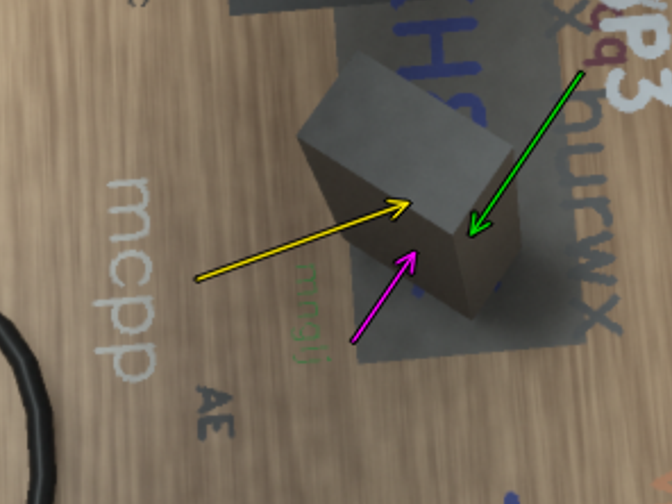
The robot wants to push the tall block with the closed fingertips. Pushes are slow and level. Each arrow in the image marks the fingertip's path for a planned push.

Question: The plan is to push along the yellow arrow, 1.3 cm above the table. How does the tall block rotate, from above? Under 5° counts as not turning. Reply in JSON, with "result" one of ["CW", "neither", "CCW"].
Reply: {"result": "CW"}
